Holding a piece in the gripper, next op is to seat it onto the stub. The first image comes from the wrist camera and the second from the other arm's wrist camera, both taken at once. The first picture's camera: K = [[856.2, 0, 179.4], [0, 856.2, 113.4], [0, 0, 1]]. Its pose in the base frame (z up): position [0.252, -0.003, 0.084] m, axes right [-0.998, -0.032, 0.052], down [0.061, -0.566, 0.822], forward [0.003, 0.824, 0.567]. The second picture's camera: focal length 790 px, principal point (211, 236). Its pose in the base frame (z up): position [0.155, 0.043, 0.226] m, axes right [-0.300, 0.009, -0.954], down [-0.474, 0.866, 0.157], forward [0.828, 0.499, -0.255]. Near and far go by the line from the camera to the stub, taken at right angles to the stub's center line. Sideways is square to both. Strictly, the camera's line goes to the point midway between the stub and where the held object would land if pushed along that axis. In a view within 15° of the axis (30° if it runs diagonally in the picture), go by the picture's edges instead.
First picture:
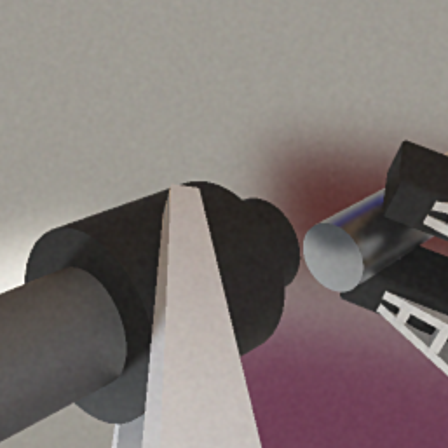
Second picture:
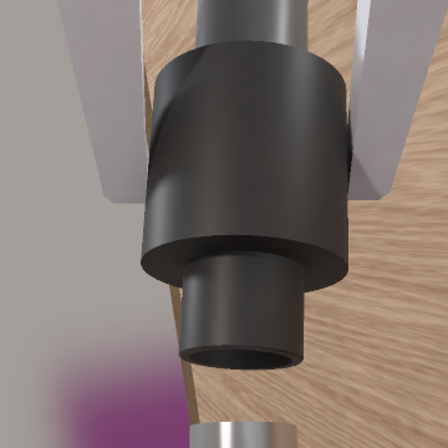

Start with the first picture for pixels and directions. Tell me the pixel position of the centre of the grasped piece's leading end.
(262, 243)
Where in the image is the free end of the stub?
(332, 257)
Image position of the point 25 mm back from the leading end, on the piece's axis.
(168, 287)
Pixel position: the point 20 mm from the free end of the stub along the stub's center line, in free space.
(265, 296)
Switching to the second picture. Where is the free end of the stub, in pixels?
(243, 426)
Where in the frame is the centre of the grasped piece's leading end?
(240, 359)
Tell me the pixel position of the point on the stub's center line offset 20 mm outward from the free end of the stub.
(241, 275)
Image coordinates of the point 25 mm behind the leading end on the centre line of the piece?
(246, 197)
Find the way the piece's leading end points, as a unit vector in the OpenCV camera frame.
[-0.05, 0.94, -0.33]
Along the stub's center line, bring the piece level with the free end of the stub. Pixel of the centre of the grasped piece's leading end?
(241, 432)
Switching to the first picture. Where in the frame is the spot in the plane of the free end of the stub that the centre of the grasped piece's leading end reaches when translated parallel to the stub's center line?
(295, 226)
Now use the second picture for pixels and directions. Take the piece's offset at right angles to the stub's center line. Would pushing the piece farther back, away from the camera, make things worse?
Yes
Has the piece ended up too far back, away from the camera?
Yes
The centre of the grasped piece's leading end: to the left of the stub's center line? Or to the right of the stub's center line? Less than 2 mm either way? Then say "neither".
neither
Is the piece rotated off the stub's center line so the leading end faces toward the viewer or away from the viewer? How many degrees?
0.7° toward
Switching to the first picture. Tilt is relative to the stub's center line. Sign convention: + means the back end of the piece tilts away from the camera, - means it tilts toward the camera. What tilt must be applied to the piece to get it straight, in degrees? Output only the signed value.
+2.1
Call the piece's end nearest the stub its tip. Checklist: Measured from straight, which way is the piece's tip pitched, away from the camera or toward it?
The tip is pitched 2.1° away from the camera.
